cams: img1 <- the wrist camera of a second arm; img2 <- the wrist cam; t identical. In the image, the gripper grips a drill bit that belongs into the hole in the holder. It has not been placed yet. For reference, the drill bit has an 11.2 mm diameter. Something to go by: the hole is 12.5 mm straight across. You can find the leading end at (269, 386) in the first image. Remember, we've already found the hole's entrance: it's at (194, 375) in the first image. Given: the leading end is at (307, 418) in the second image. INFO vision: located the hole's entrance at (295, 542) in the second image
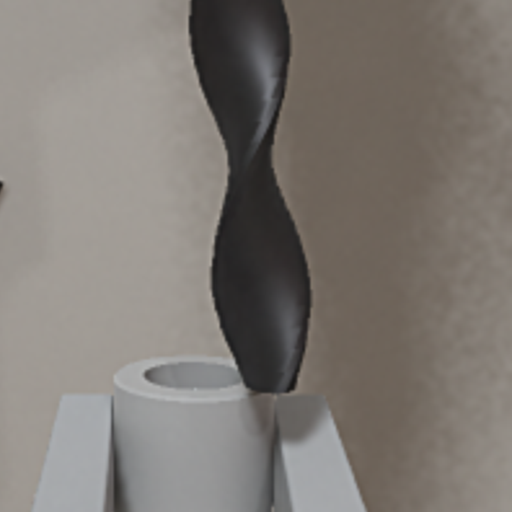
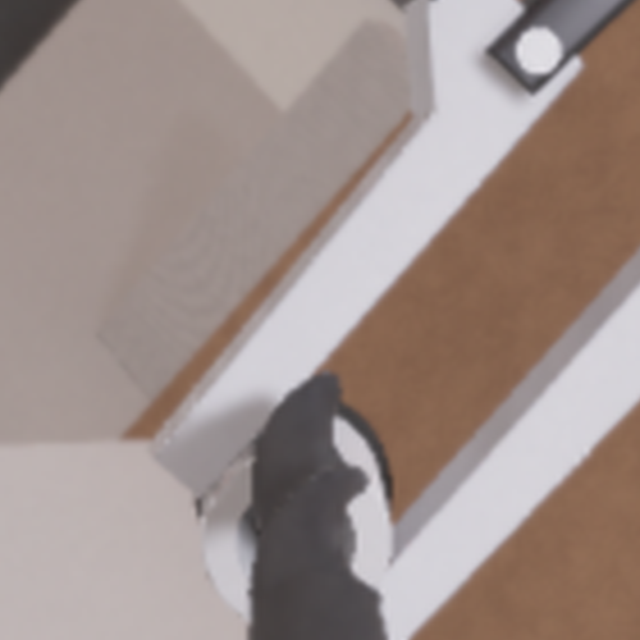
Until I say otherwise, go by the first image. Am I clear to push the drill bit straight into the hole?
Not yet. Tilt the drill bit's rear end 6° to the right and 6° nearer to the camera, pivoting on its leading end. Shift the drill bit 8.7 mm to the left and 10.1 mm further from the camera. Then push it straight in.
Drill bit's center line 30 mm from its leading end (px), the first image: (246, 120)
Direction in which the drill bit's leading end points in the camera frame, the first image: [0.09, 0.99, 0.07]
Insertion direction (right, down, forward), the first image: [-0.01, 0.98, 0.18]
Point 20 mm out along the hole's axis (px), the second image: (298, 591)
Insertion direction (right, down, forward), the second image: [0.02, -0.24, 0.97]
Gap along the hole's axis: 1.8 mm
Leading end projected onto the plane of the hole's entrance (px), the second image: (307, 415)
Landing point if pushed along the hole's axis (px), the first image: (268, 401)
